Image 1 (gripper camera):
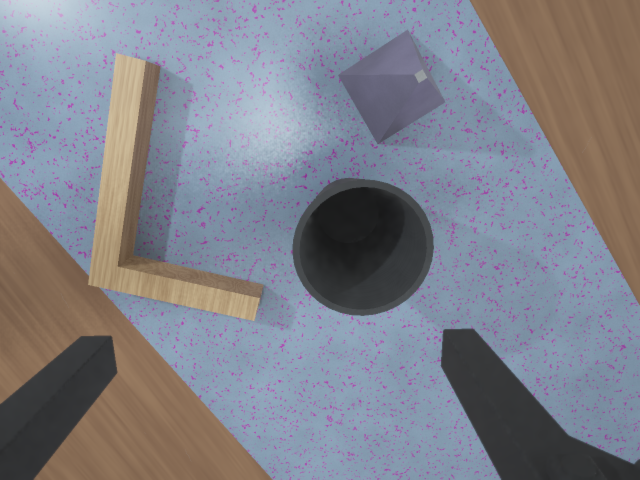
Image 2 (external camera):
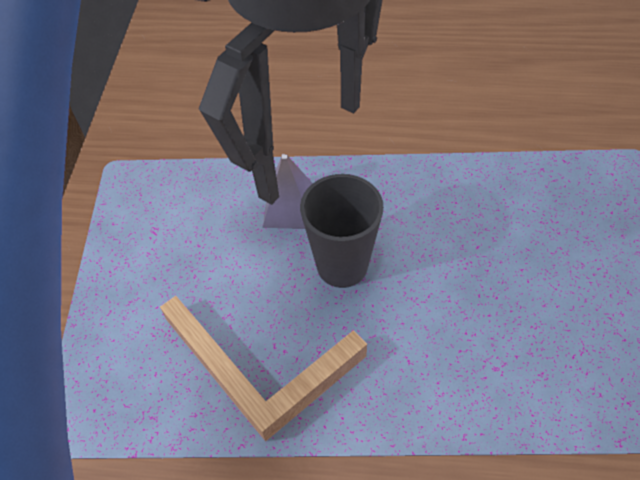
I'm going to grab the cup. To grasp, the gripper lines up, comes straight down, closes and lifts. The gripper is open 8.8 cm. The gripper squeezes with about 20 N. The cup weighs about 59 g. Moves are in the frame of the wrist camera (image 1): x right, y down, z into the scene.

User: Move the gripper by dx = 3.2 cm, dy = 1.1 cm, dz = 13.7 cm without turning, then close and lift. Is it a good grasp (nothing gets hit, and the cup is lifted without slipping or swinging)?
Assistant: No.

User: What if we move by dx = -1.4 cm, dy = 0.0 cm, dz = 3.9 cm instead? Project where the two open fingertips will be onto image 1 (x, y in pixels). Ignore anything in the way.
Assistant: [125, 326] and [371, 321]

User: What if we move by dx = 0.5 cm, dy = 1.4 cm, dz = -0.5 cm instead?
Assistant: [122, 414] and [465, 406]

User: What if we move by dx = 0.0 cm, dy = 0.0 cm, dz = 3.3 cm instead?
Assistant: [159, 329] and [415, 324]

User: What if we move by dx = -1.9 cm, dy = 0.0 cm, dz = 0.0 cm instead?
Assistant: [45, 355] and [372, 348]
